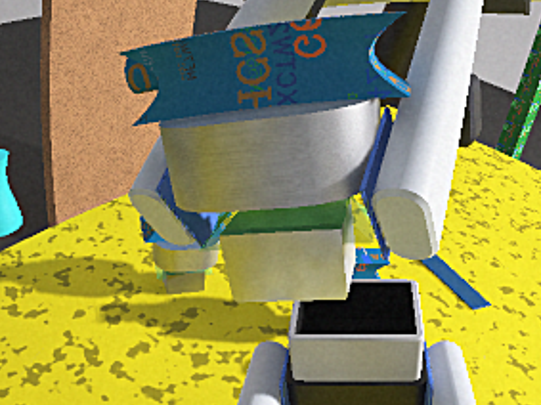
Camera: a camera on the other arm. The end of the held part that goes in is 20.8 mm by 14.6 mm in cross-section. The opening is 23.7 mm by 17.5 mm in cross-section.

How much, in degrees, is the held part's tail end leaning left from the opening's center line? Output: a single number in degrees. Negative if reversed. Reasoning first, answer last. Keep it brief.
Tip at (297, 281)
30 mm back along its center line: (274, 123)
If it were straight, that would be at (284, 128)
The difference has a component of 11.7 px left
At about 6.2 px/mm, that's 11.7 / 6.2 = 1.9 mm
Its tail end leans asin(1.9 / 30) = 4° that way, so its tip points right
So: 4
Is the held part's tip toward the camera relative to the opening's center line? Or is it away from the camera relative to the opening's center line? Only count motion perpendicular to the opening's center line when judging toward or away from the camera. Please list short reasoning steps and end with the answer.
Tip at (297, 281), opening at (356, 306)
Gap along the axis ≈ 10.2 mm
Pushed straight in, it lands at (301, 324)
Its miss has a component of 14.6 px toward the camera
Scale that way ≈ 3.1 px/mm
Offset = 14.6 / 3.1 = 4.7 mm
So: Toward
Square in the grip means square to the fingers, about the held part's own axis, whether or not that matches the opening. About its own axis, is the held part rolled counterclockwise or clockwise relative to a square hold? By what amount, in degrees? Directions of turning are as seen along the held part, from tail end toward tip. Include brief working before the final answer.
Across its tip, its midline runs from (247, 283) to (349, 280)
Square in the fingers, that would run from (251, 278) to (347, 286)
So it's rolled about 13° counterclockwise
So: Counterclockwise, 13 deg
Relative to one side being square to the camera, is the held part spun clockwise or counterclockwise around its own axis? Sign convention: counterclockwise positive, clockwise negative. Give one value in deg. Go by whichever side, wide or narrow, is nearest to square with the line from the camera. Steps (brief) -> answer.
Across its tip, its midline runs from (247, 283) to (349, 280)
Square to the camera, that would run from (245, 290) to (349, 273)
So it's rolled about 15° clockwise
So: -15
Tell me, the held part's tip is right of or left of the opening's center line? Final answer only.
Left
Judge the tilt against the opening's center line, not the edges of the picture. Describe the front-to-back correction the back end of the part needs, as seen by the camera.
Leaning toward the camera
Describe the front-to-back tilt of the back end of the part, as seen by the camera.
Leaning away from the camera
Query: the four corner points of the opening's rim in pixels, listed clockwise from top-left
(302, 282), (411, 282), (417, 334), (294, 334)
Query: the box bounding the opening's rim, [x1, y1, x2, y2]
[294, 282, 417, 334]
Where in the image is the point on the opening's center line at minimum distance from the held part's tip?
(355, 264)
